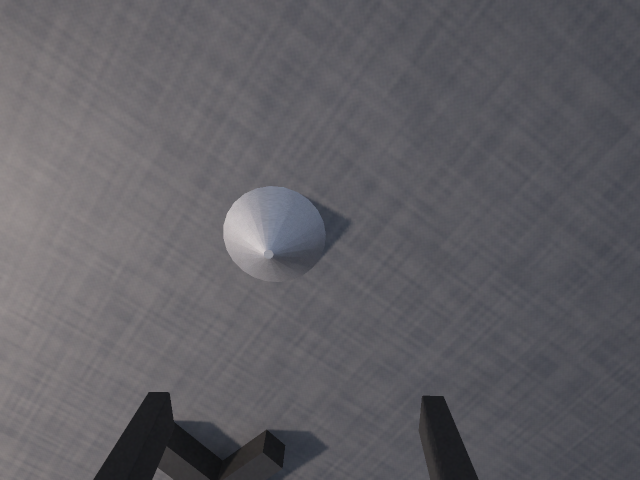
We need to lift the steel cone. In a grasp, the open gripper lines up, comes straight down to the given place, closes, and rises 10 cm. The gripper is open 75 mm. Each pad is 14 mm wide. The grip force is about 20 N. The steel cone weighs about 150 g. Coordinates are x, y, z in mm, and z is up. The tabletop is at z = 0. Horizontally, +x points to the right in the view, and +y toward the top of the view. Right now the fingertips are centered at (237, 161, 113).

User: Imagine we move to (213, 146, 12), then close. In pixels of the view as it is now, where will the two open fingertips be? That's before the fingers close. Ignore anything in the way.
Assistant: (190, 293) and (334, 295)

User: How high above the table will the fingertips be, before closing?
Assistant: 12 mm

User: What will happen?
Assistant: The fingers miss it, and close on air.

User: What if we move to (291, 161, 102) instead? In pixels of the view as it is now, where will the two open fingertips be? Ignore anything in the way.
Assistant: (347, 389) and (582, 392)

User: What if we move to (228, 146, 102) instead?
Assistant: (161, 421) and (383, 424)

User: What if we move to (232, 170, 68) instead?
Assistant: (193, 309) and (387, 311)
